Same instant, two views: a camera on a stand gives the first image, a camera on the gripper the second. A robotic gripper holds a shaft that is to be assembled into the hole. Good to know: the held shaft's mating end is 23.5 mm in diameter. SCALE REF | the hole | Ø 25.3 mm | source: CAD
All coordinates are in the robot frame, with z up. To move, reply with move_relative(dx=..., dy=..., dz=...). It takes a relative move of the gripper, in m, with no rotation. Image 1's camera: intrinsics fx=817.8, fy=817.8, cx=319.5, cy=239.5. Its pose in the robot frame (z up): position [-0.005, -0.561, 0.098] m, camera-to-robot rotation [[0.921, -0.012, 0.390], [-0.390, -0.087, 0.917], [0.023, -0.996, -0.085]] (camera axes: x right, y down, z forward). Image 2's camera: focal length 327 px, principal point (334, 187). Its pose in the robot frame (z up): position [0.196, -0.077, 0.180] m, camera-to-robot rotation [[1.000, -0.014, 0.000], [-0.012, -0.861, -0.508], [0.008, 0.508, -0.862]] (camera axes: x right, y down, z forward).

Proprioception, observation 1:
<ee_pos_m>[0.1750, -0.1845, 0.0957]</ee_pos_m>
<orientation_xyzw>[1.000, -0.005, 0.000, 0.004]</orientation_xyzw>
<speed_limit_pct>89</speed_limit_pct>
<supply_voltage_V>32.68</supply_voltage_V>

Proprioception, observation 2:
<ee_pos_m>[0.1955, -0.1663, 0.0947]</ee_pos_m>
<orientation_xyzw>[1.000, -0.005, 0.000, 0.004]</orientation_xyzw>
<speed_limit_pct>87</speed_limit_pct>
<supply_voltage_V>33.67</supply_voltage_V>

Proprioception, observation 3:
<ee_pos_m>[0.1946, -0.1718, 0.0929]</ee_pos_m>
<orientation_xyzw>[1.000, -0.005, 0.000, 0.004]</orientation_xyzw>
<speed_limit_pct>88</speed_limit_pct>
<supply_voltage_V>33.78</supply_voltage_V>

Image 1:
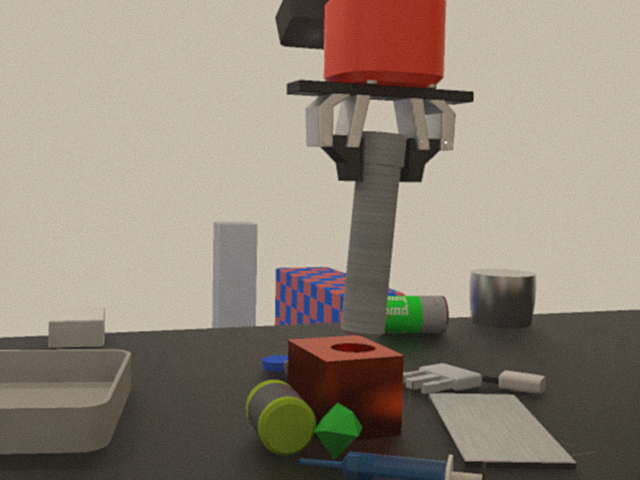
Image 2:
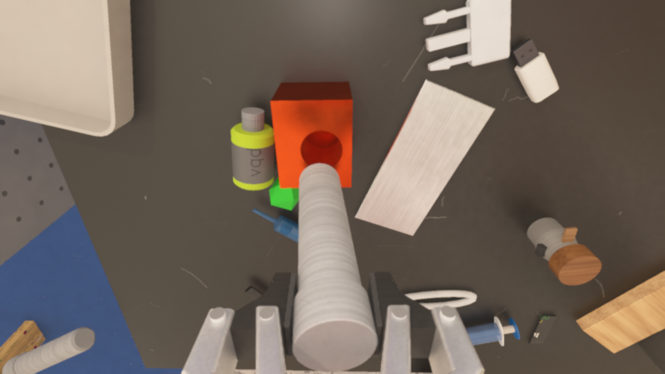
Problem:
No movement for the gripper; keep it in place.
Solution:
move_relative(dx=0.0000, dy=0.0000, dz=0.0000)
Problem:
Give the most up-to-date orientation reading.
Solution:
[1.000, -0.005, 0.000, 0.004]
